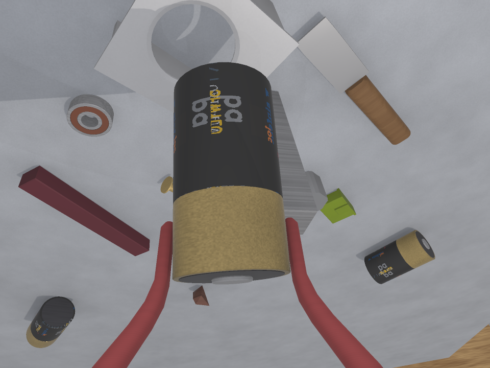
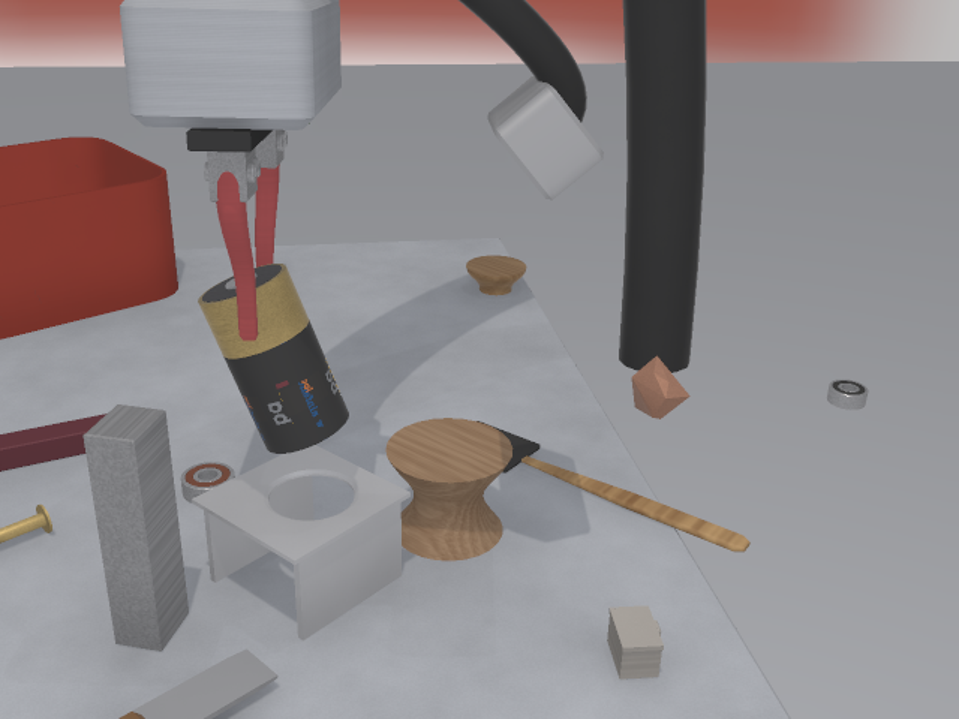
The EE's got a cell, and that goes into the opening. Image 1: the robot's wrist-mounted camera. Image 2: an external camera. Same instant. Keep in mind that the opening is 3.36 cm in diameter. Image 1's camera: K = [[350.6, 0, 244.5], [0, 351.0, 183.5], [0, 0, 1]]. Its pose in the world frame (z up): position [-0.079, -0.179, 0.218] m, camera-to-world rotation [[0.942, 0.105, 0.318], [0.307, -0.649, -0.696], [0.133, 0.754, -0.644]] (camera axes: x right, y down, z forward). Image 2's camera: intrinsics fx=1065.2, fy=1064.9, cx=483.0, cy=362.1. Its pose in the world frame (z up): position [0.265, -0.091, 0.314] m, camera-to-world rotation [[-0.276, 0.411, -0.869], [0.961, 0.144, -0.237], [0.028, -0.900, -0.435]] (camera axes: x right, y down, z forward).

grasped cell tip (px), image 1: (223, 93)
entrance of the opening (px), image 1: (194, 48)
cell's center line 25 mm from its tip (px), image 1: (226, 160)
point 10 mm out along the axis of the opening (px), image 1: (195, 61)
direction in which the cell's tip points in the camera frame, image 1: [-0.06, -0.94, 0.35]
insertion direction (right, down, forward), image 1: [-0.13, -0.75, 0.64]
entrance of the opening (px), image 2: (311, 494)
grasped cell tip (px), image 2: (308, 430)
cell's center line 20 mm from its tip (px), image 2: (287, 383)
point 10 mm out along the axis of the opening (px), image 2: (310, 472)
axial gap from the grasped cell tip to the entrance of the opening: 33.5 mm
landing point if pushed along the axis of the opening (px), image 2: (311, 506)
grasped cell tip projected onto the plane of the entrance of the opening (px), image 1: (215, 44)
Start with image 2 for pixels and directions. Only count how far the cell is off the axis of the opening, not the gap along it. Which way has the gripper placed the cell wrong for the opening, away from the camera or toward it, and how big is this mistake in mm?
Toward the camera, 8.7 mm.
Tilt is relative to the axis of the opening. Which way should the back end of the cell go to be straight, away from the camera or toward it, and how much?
Toward the camera, 7 degrees.
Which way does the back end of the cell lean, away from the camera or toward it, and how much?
Away from the camera, 7 degrees.
